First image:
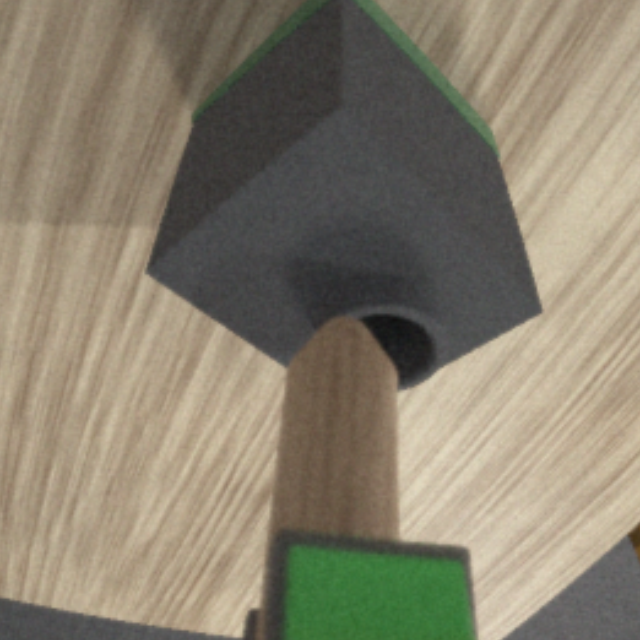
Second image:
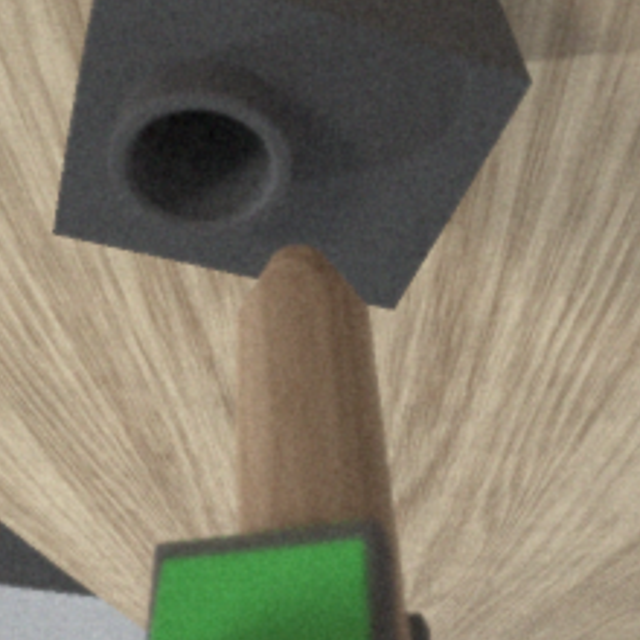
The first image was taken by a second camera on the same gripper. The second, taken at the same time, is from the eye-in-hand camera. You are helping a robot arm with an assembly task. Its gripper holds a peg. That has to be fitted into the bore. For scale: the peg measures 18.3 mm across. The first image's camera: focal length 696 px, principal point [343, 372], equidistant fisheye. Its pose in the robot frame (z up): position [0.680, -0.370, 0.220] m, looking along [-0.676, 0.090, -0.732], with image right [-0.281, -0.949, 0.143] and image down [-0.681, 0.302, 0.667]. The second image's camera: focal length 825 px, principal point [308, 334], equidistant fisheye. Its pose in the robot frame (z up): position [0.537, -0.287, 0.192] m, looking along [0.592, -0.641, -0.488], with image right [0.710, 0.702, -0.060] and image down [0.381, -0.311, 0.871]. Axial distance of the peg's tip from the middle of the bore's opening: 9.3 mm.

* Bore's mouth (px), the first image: [381, 353]
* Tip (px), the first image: [344, 333]
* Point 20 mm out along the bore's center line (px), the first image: [384, 434]
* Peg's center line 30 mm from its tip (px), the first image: [336, 474]
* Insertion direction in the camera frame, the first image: [0.00, -0.77, 0.64]
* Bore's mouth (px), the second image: [200, 171]
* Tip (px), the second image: [298, 264]
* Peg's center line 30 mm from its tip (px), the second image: [310, 444]
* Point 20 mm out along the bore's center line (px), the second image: [186, 269]
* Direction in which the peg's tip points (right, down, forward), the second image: [-0.06, -0.78, 0.62]
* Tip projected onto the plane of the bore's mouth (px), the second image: [298, 221]
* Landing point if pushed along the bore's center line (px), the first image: [344, 297]
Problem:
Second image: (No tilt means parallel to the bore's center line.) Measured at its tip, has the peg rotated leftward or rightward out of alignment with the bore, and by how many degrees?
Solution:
Leftward, 3°
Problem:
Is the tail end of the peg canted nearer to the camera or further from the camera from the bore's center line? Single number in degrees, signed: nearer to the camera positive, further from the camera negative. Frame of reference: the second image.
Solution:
-1
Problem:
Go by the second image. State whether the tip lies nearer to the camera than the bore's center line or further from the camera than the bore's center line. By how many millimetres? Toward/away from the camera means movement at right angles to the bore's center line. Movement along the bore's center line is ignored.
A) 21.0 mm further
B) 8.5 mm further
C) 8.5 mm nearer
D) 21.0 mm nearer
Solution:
B
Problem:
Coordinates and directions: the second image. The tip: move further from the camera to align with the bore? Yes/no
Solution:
No
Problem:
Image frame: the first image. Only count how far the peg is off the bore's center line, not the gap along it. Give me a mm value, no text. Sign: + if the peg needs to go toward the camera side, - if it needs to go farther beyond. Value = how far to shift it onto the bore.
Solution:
-15.9
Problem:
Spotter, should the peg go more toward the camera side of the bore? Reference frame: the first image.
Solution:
No
